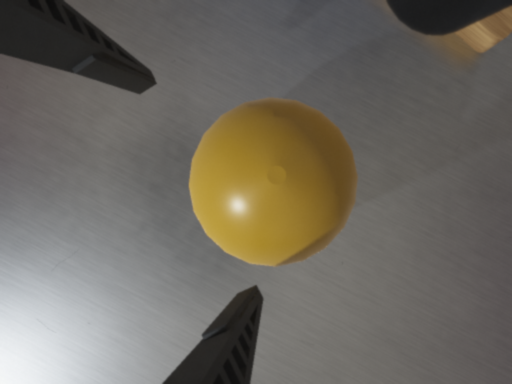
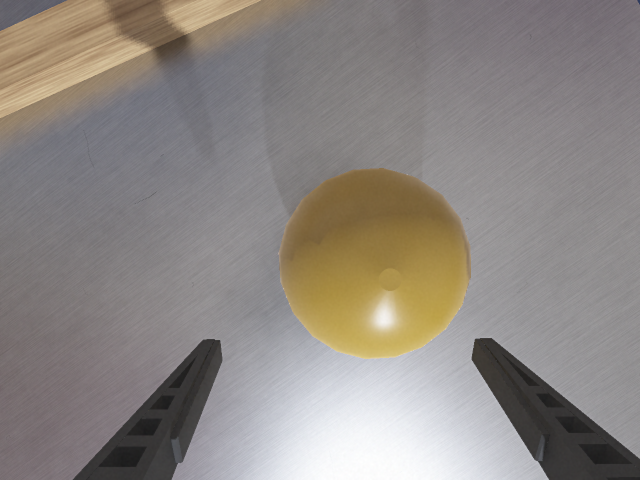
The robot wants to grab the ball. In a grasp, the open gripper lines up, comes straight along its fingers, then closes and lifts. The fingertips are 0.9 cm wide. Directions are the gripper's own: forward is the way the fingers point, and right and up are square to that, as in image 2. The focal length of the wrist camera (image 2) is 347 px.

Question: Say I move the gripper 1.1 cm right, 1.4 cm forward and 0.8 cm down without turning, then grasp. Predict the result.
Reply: A finger catches its edge, and pushes it aside.

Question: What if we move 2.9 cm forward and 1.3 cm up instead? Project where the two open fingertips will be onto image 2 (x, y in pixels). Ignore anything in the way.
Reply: (236, 280) and (448, 279)

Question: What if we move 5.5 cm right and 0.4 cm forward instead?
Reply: (372, 341) and (614, 340)

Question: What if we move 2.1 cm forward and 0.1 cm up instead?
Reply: (234, 316) and (451, 315)

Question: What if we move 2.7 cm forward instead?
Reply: (238, 310) and (446, 309)

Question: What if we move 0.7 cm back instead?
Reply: (216, 362) and (481, 361)

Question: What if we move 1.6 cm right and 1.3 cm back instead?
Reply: (259, 374) and (536, 373)

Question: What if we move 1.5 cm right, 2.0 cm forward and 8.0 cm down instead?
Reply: (278, 460) and (461, 458)

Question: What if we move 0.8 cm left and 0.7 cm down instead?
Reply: (202, 366) and (448, 365)
